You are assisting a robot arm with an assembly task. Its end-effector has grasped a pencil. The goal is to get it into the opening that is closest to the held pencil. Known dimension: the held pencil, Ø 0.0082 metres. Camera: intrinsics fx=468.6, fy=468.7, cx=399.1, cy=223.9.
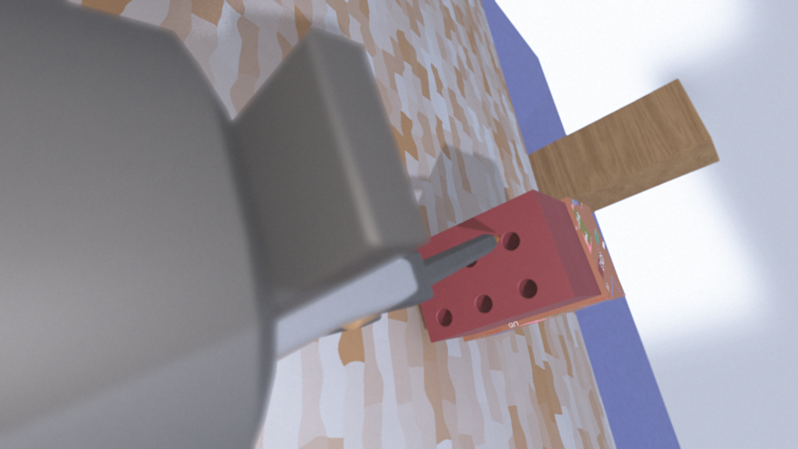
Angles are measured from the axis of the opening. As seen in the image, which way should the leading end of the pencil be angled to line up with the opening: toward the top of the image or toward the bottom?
bottom

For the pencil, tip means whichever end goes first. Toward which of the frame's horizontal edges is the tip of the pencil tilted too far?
Toward the top edge

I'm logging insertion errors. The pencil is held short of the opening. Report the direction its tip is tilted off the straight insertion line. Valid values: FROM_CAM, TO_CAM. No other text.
FROM_CAM

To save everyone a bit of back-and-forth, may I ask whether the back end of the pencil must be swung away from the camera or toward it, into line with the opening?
Away

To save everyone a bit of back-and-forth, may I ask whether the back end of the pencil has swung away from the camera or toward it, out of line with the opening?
Toward

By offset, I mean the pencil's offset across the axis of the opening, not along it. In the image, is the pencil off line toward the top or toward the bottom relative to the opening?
Toward the top

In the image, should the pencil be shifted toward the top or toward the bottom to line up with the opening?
Toward the bottom

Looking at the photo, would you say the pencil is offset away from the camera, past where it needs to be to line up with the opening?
Yes
